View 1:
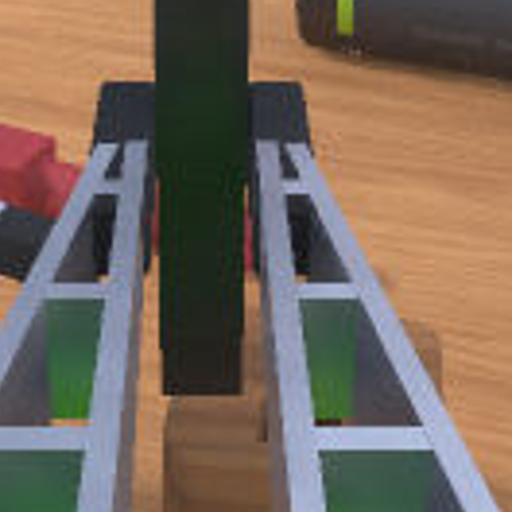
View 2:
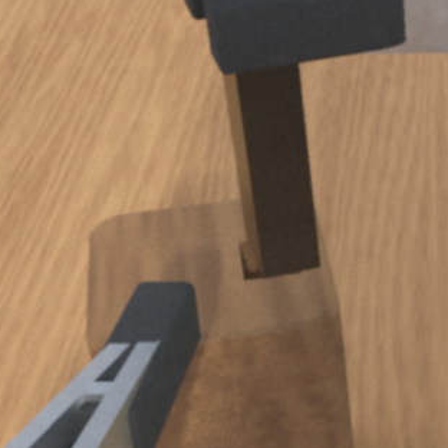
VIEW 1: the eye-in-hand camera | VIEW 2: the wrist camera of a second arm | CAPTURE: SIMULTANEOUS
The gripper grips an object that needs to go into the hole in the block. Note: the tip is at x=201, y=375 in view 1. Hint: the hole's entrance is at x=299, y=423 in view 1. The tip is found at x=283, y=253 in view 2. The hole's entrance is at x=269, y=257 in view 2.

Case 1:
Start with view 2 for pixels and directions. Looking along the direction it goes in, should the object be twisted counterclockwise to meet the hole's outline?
No.
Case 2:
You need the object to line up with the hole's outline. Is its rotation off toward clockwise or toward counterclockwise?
It's off toward counterclockwise.
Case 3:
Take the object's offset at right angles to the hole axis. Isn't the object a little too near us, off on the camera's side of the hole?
Yes
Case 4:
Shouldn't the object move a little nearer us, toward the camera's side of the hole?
No
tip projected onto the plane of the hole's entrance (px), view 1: x=201, y=423
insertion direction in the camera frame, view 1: [0.00, 0.87, 0.49]
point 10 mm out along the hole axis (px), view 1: x=302, y=373
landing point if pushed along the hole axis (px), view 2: x=289, y=304
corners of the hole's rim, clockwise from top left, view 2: x=238, y=242, x=293, y=235, x=301, y=273, x=243, y=280
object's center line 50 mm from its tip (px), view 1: x=201, y=76
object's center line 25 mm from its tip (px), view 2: x=264, y=105
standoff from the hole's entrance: 0.0095 m
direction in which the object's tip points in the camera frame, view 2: [0.01, 0.81, 0.59]
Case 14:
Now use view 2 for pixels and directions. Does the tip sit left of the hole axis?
no
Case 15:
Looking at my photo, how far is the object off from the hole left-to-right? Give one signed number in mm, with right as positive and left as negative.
+2.3 mm
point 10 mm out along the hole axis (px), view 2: x=262, y=205
